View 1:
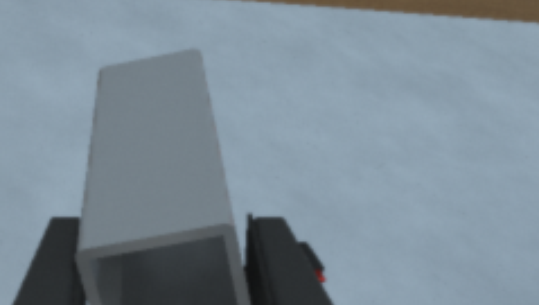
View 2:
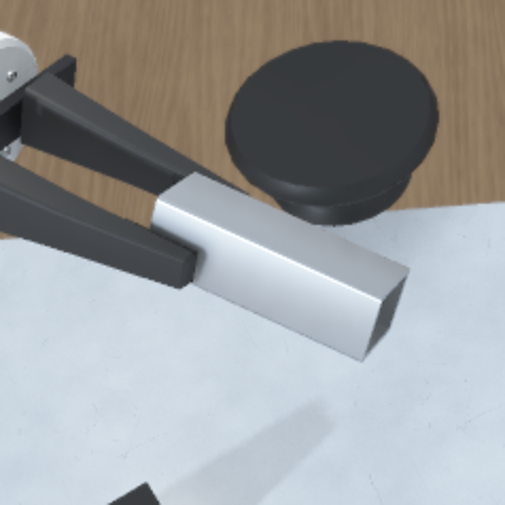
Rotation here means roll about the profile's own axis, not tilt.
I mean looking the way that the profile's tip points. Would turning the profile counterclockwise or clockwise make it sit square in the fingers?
clockwise
